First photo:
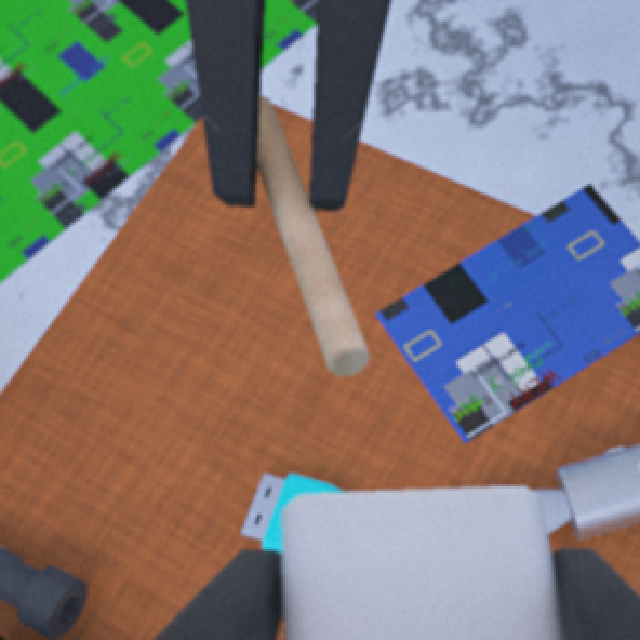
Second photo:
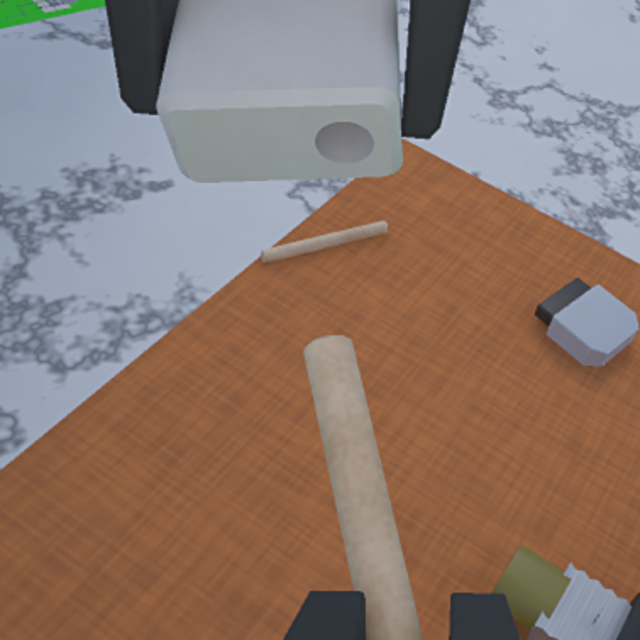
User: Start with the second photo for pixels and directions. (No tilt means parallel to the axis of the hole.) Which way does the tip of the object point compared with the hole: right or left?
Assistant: Left
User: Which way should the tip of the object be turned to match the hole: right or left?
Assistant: Right
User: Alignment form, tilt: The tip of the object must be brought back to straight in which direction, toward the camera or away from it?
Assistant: The tip must be brought back 9.1° away from the camera.
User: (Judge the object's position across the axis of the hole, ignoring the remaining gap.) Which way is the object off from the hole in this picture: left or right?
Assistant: left
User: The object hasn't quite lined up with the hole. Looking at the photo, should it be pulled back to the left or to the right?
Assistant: It should be pulled back to the right.
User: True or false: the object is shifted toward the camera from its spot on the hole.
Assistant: False
